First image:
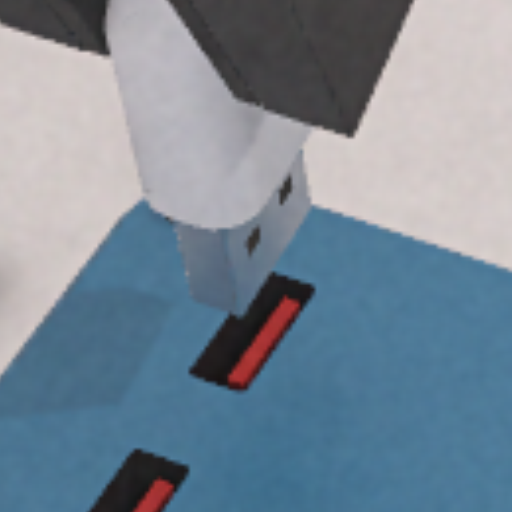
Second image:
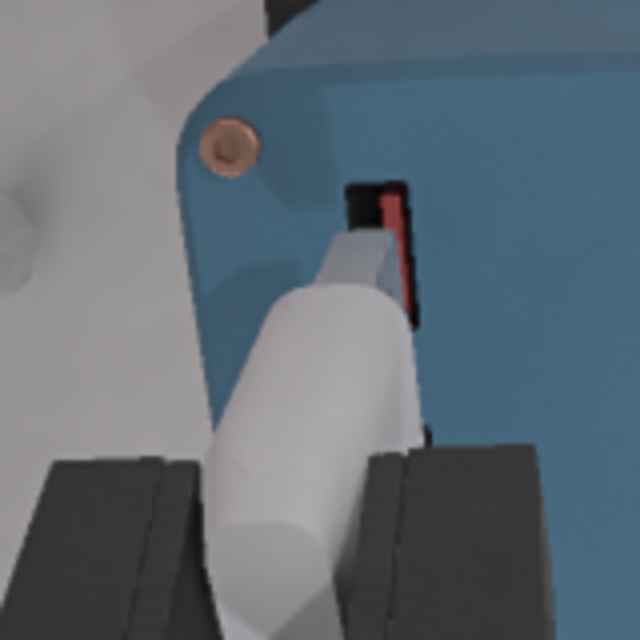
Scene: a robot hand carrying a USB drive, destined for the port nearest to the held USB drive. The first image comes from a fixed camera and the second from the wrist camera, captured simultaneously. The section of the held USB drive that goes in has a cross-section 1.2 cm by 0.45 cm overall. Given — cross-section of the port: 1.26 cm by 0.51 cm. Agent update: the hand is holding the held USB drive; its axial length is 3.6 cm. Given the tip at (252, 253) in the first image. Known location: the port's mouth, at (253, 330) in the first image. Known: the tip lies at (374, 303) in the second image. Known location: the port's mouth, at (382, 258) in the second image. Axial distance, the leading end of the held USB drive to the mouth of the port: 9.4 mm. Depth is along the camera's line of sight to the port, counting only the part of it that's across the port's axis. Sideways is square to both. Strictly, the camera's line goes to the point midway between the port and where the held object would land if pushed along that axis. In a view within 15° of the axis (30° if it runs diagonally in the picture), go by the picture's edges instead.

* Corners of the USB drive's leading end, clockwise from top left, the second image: (334, 230), (396, 227), (412, 373), (354, 375)
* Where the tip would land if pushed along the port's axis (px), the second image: (394, 260)
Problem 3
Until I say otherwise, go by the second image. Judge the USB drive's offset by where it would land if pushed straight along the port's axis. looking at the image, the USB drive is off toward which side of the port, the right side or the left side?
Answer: the right side
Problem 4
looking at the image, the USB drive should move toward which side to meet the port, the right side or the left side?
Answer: the left side
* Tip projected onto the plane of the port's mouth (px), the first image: (261, 336)
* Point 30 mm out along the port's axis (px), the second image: (303, 420)
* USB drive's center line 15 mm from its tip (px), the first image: (227, 125)
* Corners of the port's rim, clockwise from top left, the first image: (262, 267), (318, 287), (244, 394), (186, 374)
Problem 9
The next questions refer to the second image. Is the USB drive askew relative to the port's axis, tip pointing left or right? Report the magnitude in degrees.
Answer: Left, 3.0 degrees
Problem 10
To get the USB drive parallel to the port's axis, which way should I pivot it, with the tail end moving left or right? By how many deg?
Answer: Left, 3.0 degrees
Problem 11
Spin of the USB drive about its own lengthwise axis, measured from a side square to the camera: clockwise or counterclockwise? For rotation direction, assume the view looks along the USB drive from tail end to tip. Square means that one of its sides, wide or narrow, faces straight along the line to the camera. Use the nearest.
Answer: Counterclockwise
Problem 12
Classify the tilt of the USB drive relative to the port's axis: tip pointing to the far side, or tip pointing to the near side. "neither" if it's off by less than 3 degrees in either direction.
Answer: Near side
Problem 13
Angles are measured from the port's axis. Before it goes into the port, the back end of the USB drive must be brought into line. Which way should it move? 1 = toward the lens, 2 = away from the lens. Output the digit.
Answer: 1
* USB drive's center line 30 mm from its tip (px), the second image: (295, 540)
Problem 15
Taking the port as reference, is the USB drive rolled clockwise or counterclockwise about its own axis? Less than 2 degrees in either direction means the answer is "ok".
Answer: ok
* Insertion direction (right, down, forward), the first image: [0.00, 0.64, 0.77]
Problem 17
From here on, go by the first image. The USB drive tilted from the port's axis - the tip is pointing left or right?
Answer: Right
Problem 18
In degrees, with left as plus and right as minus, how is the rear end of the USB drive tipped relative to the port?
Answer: +2.9°
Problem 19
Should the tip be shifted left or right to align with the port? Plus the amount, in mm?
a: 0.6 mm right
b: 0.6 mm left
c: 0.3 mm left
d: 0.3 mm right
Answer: b
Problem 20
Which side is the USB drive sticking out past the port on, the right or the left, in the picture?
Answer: right
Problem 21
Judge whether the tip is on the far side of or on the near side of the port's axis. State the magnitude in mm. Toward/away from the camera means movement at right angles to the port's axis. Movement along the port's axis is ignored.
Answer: Near side, 0.7 mm
